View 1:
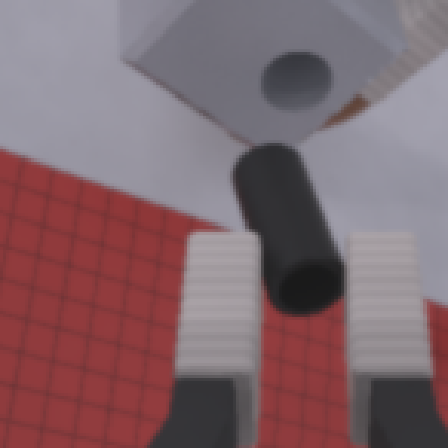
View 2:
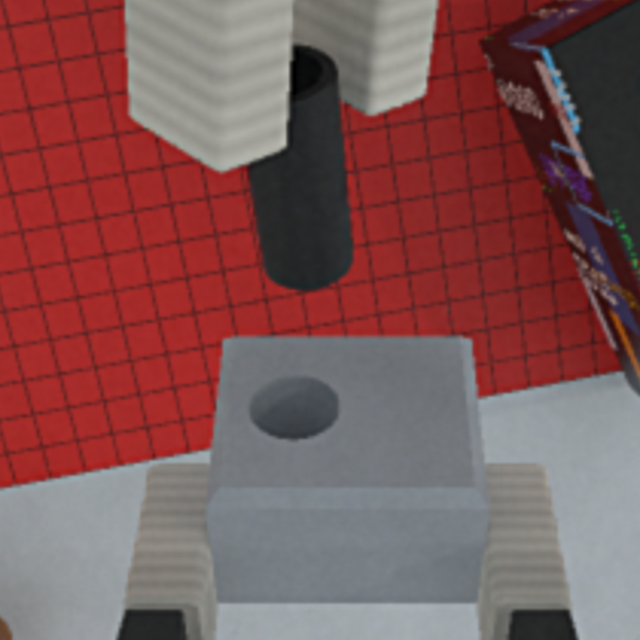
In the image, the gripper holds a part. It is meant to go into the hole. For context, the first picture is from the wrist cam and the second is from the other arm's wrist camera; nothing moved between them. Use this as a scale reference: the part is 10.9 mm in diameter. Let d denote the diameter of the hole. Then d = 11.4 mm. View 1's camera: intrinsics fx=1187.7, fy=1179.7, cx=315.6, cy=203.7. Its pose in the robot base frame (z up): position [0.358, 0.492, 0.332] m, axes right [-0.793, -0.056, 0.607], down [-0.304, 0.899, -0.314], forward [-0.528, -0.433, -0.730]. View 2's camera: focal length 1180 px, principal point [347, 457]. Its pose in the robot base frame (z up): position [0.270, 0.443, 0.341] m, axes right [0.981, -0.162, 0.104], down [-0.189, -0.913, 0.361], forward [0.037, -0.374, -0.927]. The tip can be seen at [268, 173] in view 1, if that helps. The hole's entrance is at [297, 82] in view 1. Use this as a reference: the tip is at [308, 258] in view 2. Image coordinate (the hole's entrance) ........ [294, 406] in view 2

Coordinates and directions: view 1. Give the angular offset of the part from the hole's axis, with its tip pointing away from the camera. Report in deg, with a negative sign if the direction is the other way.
0.1
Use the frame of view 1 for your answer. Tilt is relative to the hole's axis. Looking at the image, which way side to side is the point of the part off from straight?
Left
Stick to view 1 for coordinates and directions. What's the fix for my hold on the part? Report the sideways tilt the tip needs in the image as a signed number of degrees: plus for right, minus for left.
6.8°
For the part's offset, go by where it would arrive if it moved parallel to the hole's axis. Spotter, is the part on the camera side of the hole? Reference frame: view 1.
No
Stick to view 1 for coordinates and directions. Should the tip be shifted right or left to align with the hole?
right
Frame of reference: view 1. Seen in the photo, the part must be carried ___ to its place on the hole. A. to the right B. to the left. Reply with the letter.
A
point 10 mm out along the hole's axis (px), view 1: [304, 120]
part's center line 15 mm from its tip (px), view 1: [291, 239]
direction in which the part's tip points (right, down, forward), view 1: [-0.24, -0.62, 0.75]
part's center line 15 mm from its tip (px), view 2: [294, 153]
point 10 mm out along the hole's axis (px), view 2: [291, 345]
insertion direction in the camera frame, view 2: [0.00, 0.69, 0.73]
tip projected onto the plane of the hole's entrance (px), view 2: [311, 369]
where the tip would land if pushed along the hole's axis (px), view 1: [257, 103]
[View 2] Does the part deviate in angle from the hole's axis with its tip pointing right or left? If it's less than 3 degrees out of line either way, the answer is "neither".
right
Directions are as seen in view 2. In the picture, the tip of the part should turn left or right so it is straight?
left
